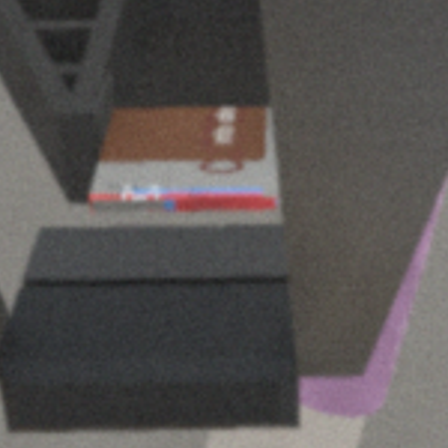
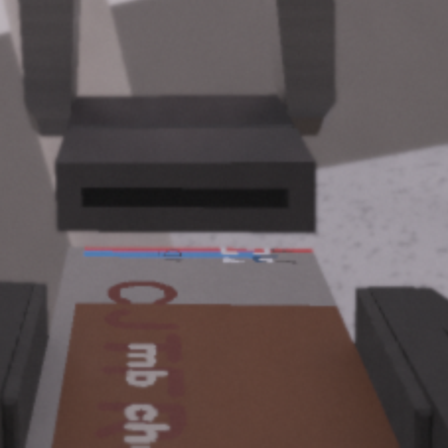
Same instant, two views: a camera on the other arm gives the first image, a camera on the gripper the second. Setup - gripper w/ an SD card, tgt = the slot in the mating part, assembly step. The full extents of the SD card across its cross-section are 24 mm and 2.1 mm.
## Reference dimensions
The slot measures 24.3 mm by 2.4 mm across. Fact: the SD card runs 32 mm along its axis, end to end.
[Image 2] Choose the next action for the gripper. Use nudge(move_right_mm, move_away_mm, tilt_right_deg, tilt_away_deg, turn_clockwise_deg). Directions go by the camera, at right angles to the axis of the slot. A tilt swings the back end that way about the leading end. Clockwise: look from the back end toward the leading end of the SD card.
nudge(0.1, 0.0, 0, 0, 0)
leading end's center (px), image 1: (183, 204)
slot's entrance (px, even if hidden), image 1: (173, 259)
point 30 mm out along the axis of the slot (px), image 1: (189, 162)
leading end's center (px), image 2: (188, 257)
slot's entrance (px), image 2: (184, 197)
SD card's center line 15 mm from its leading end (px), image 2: (197, 335)
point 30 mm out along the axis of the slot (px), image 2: (197, 328)
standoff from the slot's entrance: 16.1 mm
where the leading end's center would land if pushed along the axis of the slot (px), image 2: (182, 197)
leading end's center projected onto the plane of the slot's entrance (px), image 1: (174, 259)
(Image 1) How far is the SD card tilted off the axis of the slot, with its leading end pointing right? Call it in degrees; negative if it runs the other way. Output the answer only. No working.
+0.2
